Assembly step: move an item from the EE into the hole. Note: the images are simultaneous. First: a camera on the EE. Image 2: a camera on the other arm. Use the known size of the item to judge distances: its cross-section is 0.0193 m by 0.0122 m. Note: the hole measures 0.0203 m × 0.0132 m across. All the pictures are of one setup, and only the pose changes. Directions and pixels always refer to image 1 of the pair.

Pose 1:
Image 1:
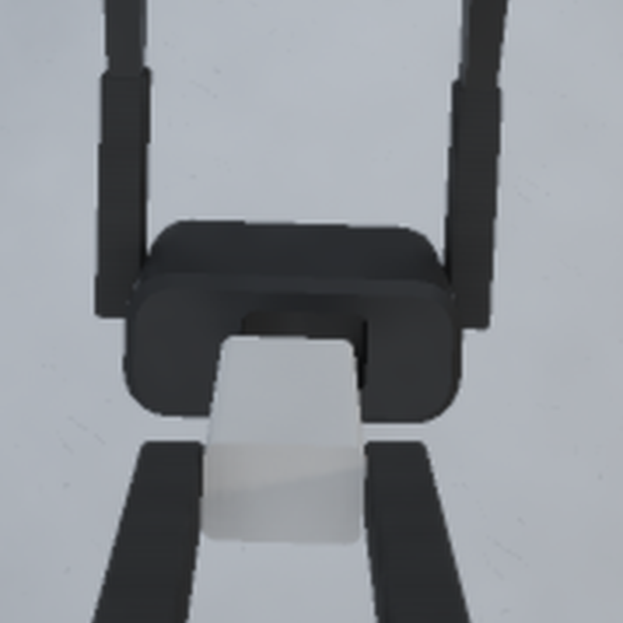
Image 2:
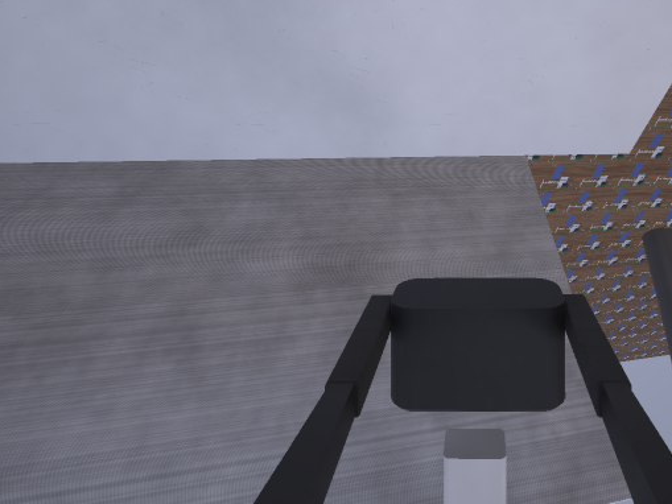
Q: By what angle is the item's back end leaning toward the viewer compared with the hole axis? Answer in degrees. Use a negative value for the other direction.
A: -1
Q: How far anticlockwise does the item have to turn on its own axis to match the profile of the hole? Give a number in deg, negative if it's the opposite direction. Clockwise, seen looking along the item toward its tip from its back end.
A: 0
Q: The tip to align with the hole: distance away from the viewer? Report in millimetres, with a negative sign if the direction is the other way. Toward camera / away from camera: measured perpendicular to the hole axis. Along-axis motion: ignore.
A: 2.3
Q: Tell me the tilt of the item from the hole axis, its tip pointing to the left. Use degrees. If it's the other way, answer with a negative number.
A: 0
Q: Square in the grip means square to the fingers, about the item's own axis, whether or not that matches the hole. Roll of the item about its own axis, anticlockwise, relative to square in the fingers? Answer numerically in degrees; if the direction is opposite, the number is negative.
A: -2
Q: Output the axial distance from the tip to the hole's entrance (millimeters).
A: 15.0

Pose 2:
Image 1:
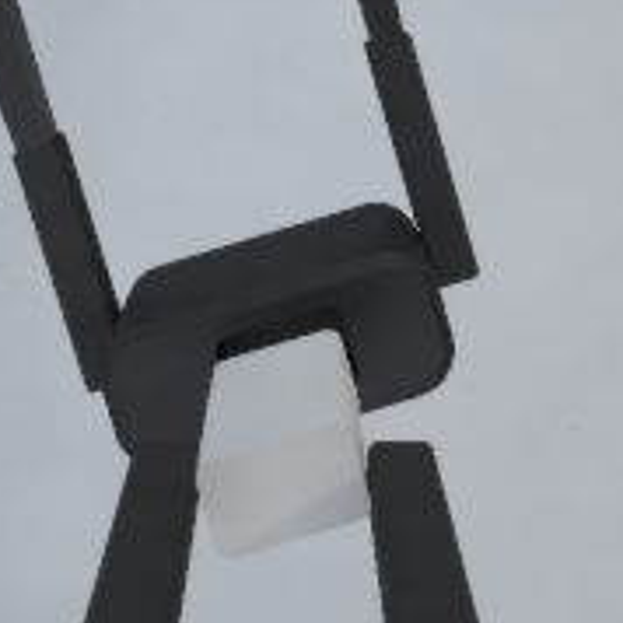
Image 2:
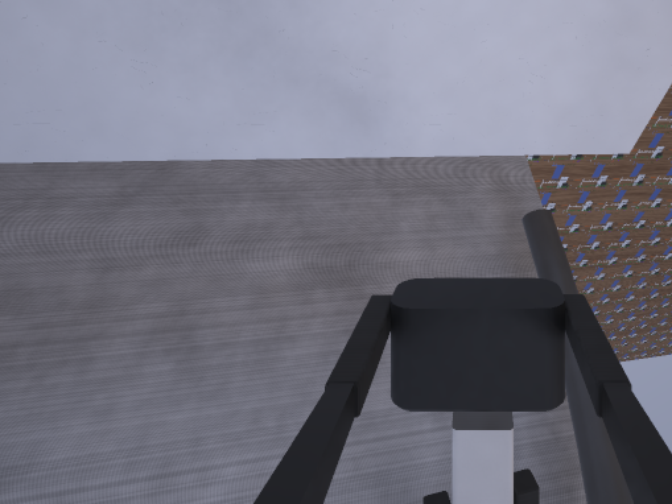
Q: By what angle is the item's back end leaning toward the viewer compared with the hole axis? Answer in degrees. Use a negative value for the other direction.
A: 0
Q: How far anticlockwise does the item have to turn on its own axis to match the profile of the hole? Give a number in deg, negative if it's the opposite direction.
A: 0
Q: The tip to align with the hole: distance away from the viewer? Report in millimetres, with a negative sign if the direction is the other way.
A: -0.1
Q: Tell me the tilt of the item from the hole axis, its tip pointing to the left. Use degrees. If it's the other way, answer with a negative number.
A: 0
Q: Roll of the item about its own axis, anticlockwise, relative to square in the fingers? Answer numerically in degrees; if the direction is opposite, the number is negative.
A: 17
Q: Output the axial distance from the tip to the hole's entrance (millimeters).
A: 8.2

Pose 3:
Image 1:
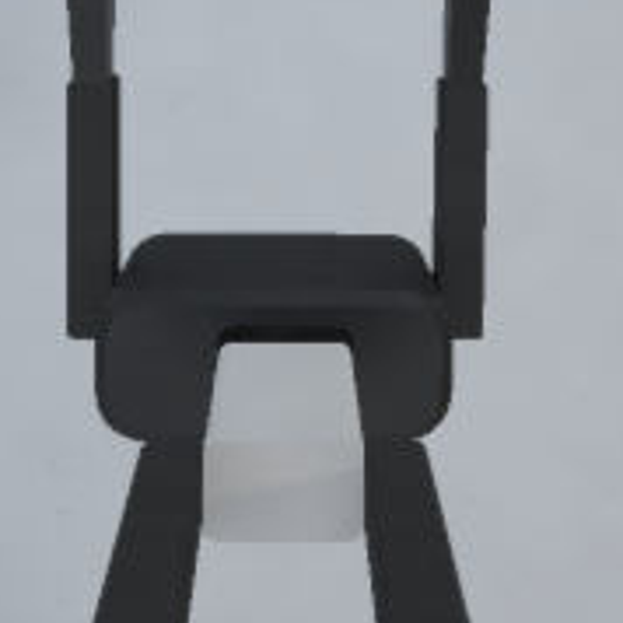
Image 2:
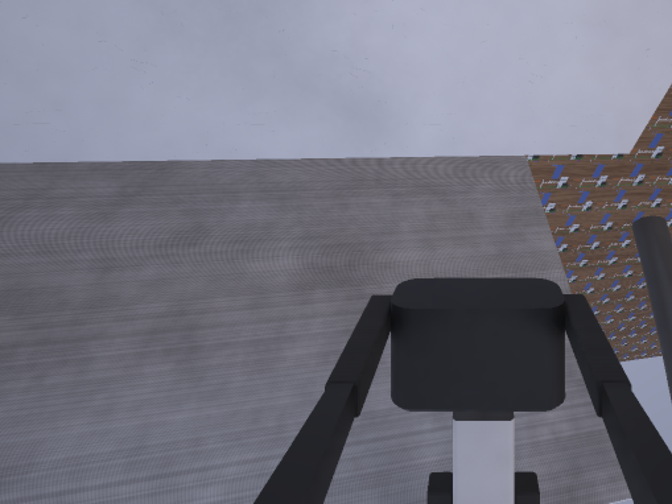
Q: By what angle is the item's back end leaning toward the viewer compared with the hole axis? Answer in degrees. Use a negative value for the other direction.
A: 0
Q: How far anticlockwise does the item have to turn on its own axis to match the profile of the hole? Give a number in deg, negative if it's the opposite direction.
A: 0
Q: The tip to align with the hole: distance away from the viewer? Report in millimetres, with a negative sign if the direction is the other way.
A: 0.0
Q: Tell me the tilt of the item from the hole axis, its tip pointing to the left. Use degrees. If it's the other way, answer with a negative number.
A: 0
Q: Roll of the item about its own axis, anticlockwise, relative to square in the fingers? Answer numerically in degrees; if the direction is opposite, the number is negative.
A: 0
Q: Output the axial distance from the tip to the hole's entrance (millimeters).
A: 5.3

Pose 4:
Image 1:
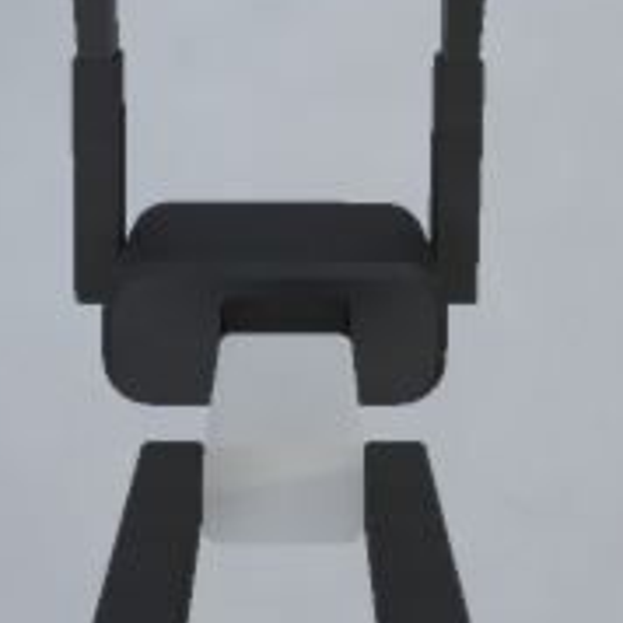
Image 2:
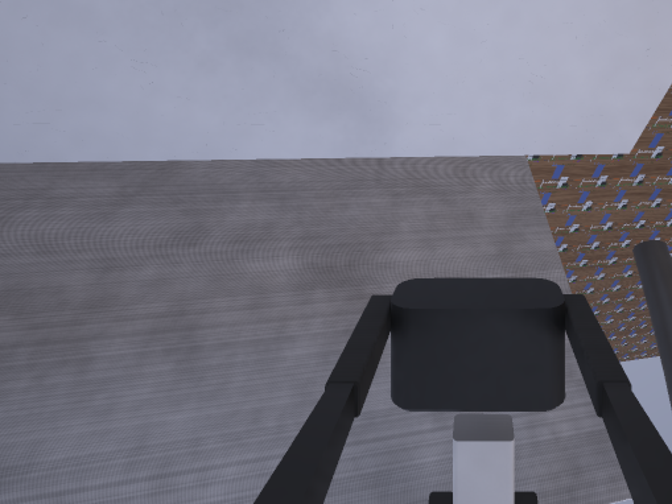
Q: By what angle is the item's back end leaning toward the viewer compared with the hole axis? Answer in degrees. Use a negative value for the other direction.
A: 0
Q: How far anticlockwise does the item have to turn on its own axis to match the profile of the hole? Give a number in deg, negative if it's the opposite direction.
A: 0
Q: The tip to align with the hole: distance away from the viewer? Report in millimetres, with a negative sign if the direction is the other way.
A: -0.3
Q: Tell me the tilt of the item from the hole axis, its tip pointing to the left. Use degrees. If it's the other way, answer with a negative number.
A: 0
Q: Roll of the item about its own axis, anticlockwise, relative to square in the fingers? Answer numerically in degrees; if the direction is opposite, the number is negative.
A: 0
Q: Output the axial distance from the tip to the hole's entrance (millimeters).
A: 11.8
